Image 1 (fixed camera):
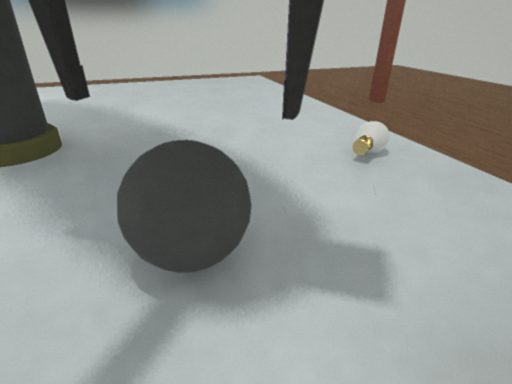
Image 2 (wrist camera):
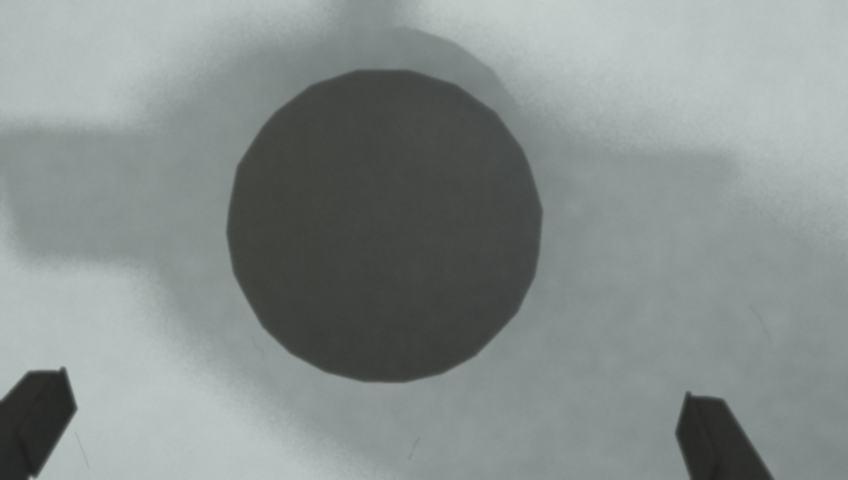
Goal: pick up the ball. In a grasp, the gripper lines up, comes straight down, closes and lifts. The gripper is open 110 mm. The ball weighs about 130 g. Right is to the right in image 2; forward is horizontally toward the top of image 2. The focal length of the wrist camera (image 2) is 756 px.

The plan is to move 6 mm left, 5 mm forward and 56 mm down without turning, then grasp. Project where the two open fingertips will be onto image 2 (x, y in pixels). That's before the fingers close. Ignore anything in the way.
(141, 211) and (598, 228)

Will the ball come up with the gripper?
Yes.

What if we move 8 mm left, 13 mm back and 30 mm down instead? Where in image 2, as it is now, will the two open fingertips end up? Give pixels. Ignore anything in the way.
(109, 337) and (599, 356)
